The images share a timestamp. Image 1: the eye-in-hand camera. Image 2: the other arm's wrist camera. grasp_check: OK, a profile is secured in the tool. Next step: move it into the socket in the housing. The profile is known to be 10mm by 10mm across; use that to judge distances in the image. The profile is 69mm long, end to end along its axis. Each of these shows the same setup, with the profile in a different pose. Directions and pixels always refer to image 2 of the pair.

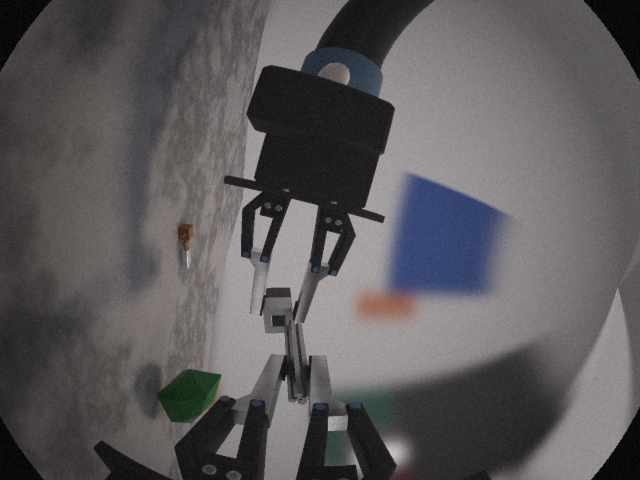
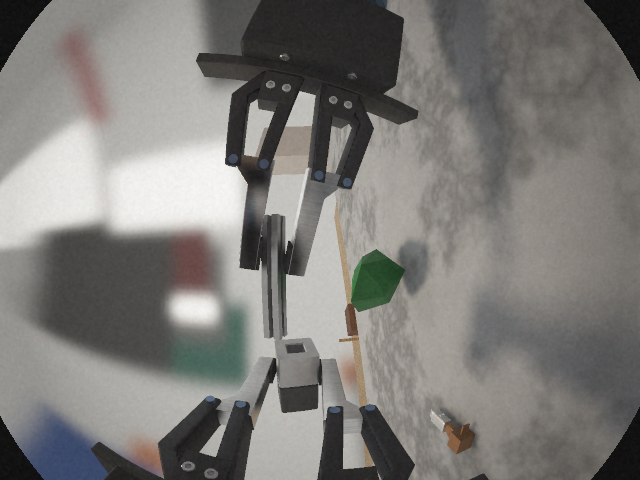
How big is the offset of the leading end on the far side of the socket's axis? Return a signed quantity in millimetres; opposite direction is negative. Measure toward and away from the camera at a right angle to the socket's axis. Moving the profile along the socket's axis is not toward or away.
-2.3
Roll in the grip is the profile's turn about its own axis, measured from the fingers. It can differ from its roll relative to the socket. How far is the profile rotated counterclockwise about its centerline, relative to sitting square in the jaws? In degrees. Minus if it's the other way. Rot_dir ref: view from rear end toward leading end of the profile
-33
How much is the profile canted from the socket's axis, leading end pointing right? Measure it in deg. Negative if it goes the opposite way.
0
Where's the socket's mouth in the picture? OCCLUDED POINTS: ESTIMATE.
x=295, y=347

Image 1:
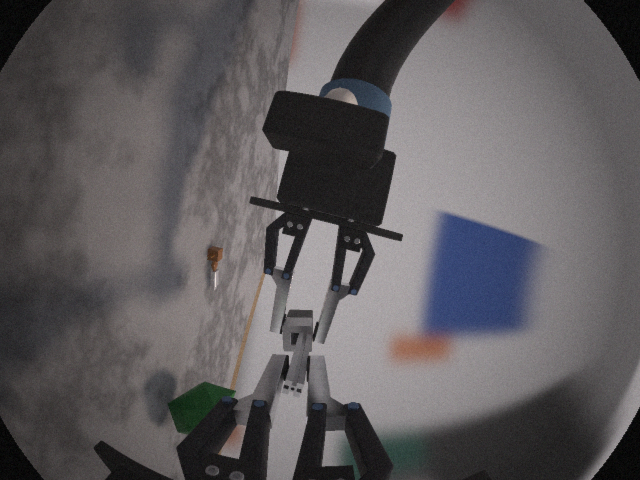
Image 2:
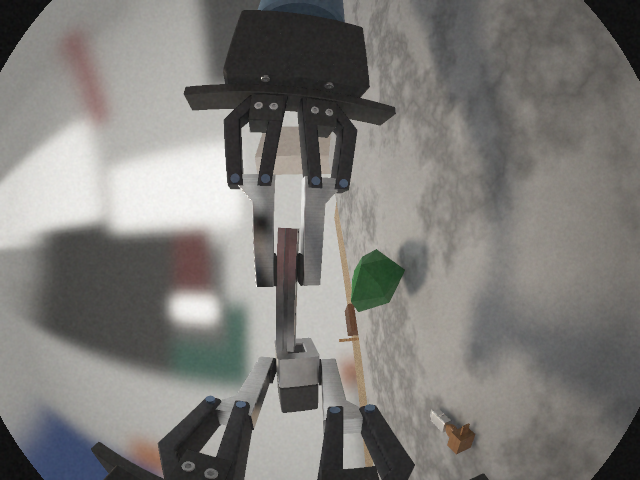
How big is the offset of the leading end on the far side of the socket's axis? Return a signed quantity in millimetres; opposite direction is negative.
-2.6
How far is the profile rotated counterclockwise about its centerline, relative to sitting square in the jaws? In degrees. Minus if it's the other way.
-16
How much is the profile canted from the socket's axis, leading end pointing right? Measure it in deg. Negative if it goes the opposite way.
-2
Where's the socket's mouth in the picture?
x=295, y=347
